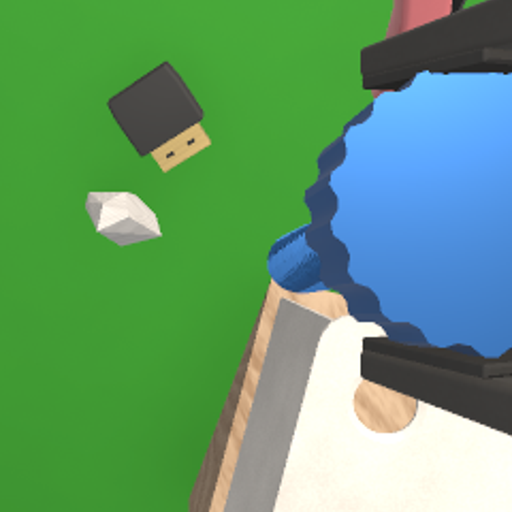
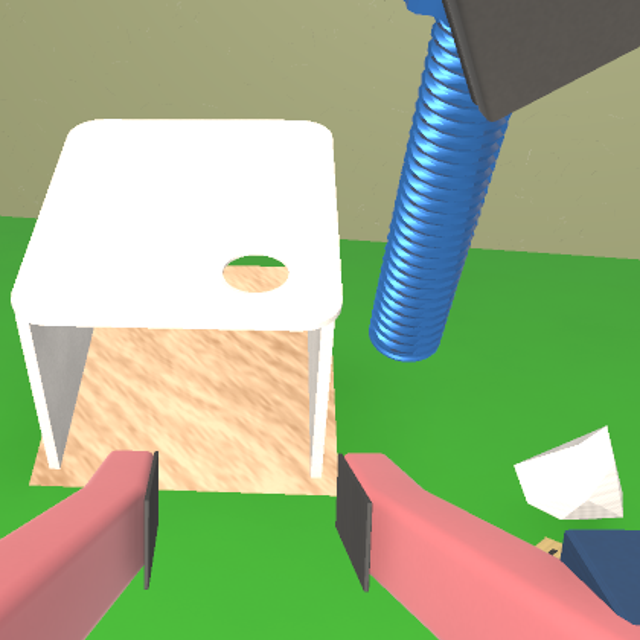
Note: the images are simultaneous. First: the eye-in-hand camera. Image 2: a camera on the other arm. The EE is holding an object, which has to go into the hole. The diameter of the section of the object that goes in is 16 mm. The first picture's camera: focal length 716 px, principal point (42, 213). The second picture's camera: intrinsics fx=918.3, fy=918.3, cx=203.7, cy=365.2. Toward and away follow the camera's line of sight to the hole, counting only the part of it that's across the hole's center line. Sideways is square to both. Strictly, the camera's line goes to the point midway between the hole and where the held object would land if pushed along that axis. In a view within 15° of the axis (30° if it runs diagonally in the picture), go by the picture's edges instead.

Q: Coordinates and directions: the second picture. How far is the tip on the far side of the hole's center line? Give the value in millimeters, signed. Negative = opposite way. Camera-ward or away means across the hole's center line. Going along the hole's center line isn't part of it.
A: -27.6

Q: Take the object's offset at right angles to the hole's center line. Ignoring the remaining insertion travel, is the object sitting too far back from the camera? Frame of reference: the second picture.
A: No.

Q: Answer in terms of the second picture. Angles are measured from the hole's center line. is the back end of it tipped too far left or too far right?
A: right

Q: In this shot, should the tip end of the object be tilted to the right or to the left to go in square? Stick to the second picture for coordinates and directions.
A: It should be tilted to the right.

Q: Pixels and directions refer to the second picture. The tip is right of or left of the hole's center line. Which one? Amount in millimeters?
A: right, 35.1 mm

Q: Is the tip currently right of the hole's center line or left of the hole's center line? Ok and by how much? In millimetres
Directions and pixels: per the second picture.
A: right, 35.1 mm

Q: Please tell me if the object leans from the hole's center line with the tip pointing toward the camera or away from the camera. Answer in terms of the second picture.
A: away

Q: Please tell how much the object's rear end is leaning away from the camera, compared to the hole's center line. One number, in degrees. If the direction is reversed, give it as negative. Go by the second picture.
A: -7
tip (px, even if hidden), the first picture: (297, 263)
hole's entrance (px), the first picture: (386, 404)
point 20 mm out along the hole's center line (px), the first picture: (419, 425)
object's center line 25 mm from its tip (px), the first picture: (324, 254)
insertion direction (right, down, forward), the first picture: [0.09, 0.01, 1.00]
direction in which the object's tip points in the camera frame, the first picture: [0.10, 0.15, 0.98]
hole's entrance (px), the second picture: (255, 268)
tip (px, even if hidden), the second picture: (403, 336)
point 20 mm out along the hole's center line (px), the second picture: (256, 200)
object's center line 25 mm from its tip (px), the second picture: (425, 252)
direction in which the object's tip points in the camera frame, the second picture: [0.00, 0.63, 0.78]
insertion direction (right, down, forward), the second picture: [0.03, 0.73, 0.68]
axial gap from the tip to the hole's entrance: 5.1 mm
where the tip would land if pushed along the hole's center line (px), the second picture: (401, 353)
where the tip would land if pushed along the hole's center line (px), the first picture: (292, 262)

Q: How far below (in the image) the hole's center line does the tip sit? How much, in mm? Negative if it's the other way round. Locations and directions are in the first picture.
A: -22.7

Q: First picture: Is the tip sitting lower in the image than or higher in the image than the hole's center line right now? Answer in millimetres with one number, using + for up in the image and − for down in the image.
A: 22.7
